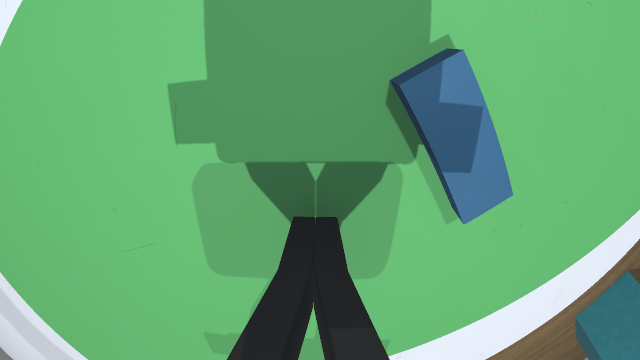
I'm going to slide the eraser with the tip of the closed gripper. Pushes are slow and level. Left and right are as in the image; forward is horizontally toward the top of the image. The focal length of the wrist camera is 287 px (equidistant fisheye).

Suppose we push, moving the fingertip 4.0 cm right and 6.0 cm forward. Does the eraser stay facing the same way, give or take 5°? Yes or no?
No

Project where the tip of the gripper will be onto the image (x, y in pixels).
[448, 70]

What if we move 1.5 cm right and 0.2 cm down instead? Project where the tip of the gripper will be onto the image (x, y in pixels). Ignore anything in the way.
[355, 233]
